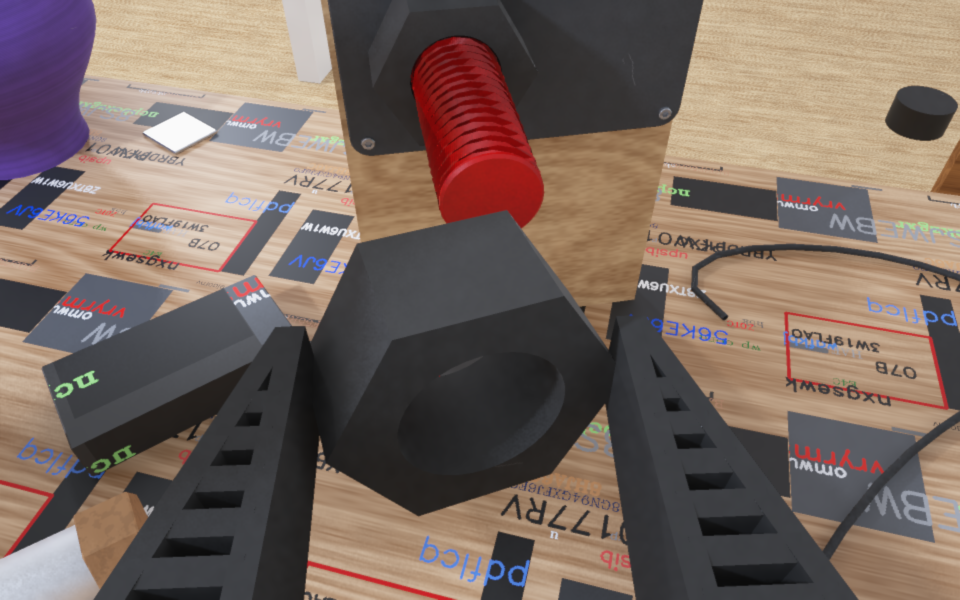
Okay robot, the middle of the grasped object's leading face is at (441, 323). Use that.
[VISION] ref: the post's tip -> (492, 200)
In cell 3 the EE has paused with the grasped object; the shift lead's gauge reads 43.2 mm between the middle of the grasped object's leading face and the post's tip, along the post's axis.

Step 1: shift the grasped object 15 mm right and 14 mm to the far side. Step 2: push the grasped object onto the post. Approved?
Not yet. Swing the grasped object's tail end 10° left and 3° to the far side, pivoting on its leading end. Then make that move, and slide it straight on.

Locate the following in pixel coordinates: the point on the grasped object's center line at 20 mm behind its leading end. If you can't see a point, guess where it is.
(482, 415)

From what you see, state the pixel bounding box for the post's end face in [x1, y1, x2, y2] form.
[442, 158, 541, 239]

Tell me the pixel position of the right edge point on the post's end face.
(541, 188)

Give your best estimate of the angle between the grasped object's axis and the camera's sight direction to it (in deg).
45°

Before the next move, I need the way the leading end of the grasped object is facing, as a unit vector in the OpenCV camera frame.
[-0.33, -0.62, 0.71]

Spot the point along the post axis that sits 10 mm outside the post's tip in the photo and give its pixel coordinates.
(501, 230)

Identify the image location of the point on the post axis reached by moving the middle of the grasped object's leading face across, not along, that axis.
(538, 353)

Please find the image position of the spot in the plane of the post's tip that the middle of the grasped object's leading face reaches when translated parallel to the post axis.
(412, 166)
